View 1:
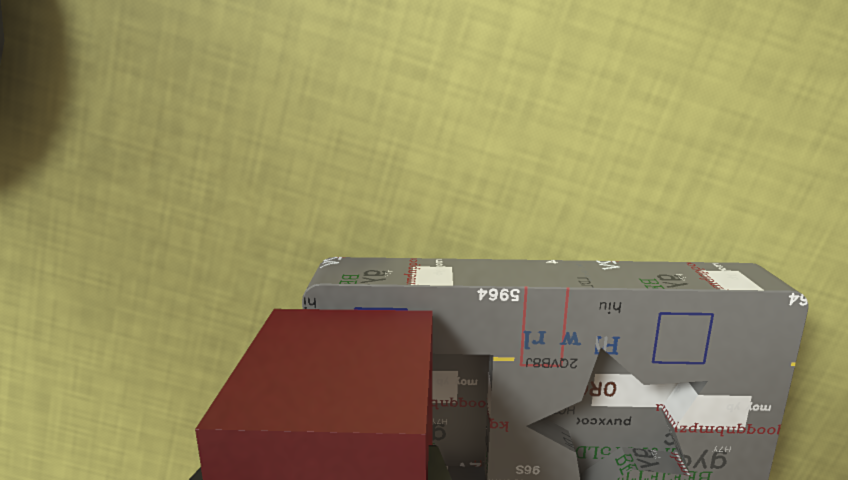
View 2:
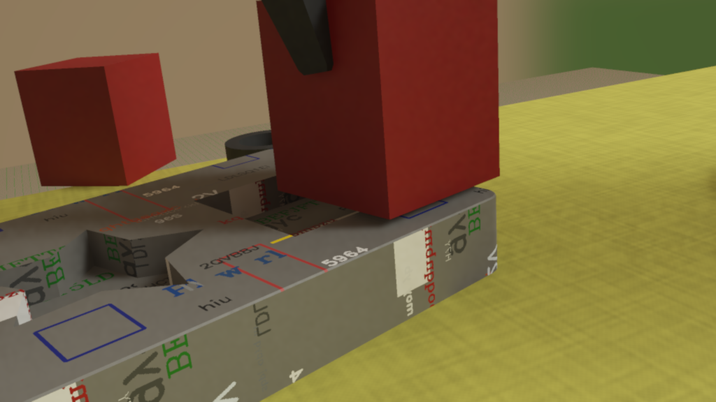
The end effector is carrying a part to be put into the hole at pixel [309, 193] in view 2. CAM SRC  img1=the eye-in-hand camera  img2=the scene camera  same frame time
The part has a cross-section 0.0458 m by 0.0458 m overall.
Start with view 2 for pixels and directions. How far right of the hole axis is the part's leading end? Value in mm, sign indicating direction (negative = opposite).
+23.1
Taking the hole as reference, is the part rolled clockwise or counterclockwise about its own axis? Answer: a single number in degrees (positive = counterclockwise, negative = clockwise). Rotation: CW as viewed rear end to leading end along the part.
+1
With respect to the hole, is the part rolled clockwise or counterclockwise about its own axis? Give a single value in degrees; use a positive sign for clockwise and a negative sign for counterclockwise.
-1
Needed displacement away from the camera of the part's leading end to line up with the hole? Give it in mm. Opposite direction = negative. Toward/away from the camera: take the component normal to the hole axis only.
+2.1
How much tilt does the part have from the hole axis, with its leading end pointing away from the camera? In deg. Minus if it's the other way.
-1
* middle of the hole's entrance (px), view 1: x=410, y=423
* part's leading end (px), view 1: x=356, y=378
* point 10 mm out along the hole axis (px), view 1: x=408, y=445
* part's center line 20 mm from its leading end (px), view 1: x=344, y=421
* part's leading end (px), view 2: x=387, y=183
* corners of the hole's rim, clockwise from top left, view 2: x=193, y=200, x=320, y=162, x=428, y=185, x=295, y=236
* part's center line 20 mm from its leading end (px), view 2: x=383, y=115
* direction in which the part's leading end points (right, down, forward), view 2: [0.08, 0.95, 0.30]
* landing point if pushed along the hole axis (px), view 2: x=388, y=188
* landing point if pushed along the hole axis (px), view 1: x=356, y=375
